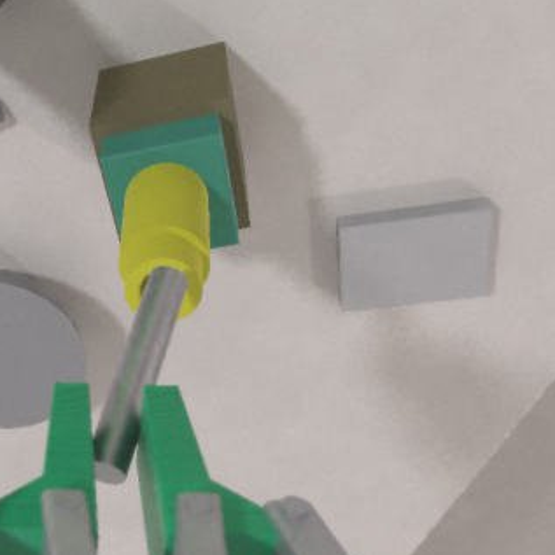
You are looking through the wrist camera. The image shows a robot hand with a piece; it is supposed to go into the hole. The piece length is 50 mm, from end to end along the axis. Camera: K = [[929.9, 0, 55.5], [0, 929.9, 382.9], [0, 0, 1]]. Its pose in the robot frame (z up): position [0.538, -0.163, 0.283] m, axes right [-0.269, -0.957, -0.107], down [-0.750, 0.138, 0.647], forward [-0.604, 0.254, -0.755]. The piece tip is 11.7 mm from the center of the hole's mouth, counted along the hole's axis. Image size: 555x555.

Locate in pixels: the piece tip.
(169, 279)
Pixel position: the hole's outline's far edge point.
(162, 310)
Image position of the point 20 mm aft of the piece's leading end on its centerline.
(145, 351)
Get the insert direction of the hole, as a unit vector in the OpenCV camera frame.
[0.11, -0.65, 0.76]
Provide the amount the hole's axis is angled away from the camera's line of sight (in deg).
35
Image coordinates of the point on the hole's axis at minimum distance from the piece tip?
(162, 320)
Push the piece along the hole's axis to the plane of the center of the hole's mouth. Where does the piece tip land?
(169, 250)
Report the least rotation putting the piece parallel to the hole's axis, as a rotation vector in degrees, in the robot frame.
[17, 13, 0]
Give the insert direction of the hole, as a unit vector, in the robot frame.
[0.00, 0.00, -1.00]
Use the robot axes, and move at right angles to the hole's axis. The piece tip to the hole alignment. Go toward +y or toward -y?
+y
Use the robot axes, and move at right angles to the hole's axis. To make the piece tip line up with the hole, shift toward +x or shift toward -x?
-x
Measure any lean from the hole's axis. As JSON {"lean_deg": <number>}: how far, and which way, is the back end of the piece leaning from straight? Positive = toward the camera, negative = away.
{"lean_deg": -17}
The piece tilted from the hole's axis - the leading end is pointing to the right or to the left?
right
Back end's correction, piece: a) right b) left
a
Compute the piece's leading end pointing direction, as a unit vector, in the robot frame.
[0.23, -0.29, -0.93]
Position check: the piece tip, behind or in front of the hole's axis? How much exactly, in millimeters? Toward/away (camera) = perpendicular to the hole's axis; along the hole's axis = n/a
11.5 mm in front
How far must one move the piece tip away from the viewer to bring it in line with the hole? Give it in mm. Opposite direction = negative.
11.5
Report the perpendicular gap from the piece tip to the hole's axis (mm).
11.6
